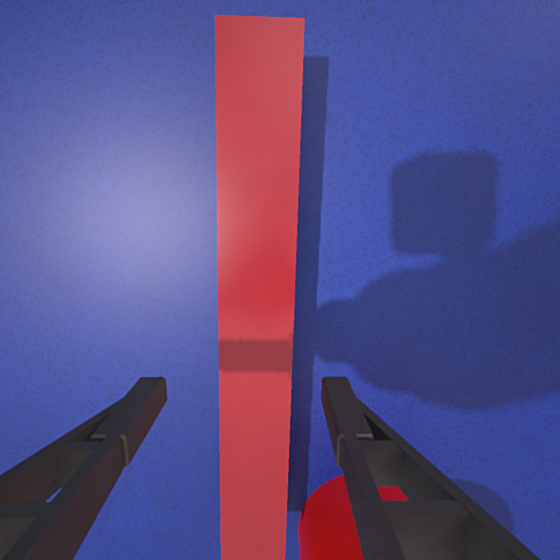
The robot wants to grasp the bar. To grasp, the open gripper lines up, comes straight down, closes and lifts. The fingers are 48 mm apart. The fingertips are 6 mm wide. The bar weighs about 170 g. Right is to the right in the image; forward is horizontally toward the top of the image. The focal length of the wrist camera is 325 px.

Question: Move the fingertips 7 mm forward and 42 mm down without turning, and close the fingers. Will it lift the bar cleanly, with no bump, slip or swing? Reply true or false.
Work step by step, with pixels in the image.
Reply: Open fingertips: [198, 322] and [309, 322]
Their height above the table: 14 mm
Way in: clear.
The fingers overlap it by 15 mm from their tips.
Width at the pads: 28 mm
Once gripped, the pads press on it head-on.
Weight: about 170 g
Center of mass: [257, 324], 1 mm horizontally from the middle of where it's gripped
The pads can hold that.
Answer: true
